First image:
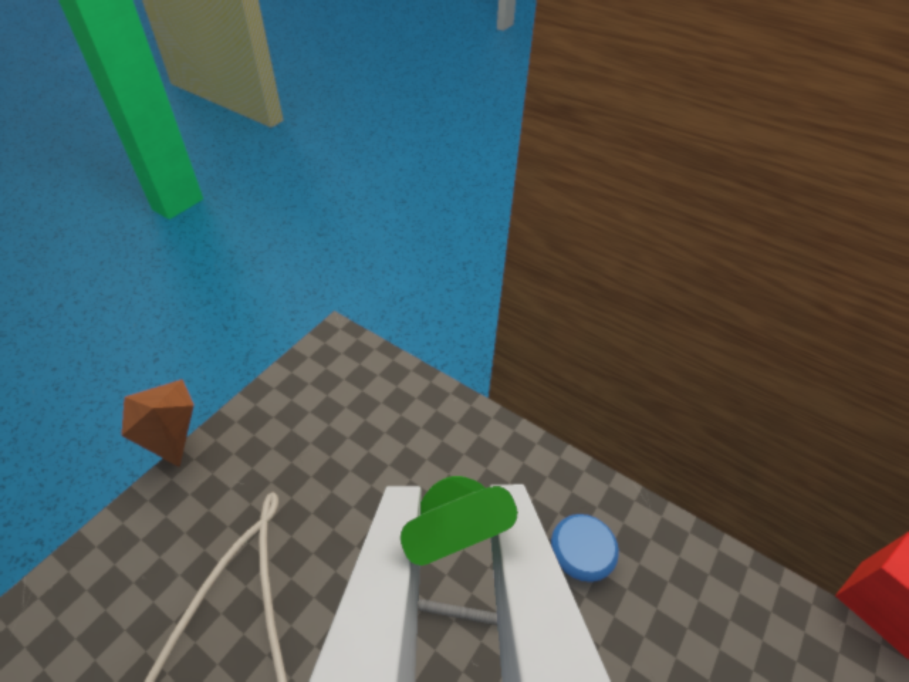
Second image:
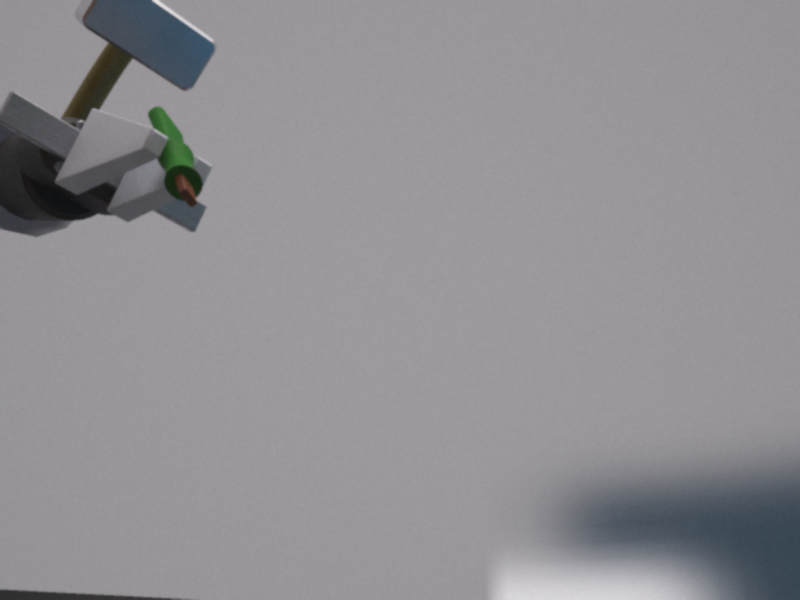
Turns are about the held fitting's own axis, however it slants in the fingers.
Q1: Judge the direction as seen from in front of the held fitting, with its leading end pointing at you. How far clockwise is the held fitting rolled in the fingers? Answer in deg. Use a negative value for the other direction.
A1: 20.8

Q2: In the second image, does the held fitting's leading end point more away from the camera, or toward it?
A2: toward

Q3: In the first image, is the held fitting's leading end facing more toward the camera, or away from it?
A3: away
